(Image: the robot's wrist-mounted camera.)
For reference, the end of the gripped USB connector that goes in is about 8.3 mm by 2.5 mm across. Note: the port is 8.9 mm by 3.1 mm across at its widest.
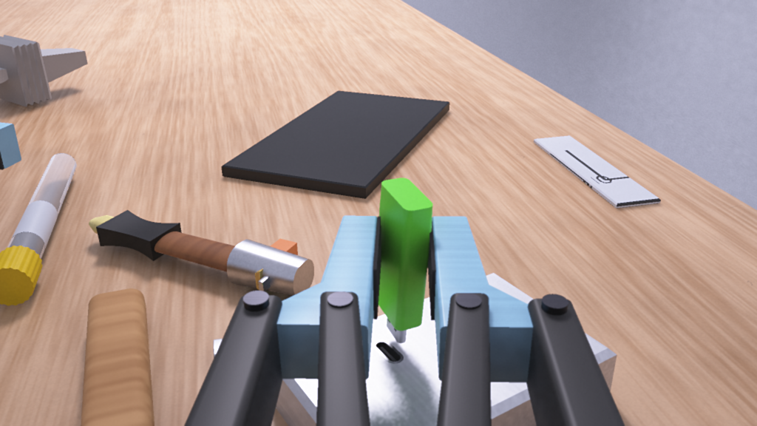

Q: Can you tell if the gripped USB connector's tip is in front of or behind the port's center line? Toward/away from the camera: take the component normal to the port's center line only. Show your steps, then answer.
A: Bottom at (395, 333), port at (387, 351)
Gap along the axis ≈ 2.7 mm
Pushed straight in, it lands at (395, 342)
Its miss has a component of 9.3 px away from the viewer
Scale that way ≈ 2.48 px/mm
Offset = 9.3 / 2.48 = 3.8 mm
So: Behind
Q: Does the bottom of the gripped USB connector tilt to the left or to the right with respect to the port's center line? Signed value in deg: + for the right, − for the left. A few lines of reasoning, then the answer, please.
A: Bottom at (395, 333)
30 mm back along its center line: (403, 232)
If it were straight, that would be at (395, 228)
The difference has a component of 7.7 px to the right
At about 4.33 px/mm, that's 7.7 / 4.33 = 1.8 mm
Its tail end leans asin(1.8 / 30) = 3° that way, so its bottom points to the left
So: -3
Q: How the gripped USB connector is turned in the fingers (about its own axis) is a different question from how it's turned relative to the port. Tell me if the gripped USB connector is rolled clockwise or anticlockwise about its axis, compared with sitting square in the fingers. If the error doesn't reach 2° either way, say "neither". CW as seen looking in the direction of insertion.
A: Anticlockwise
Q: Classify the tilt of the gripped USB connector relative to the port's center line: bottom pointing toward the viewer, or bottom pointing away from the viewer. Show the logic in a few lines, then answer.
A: If it were straight, the gripped USB connector would be seen about 53° from end-on
It's seen about 50° from end-on
Its tail end leans 53 - 50 = 3° toward the viewer, so its bottom points away from the viewer
So: Away
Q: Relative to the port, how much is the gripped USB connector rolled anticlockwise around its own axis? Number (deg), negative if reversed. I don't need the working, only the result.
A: -9
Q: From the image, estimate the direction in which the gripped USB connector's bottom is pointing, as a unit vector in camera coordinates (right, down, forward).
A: [-0.04, 0.86, 0.50]
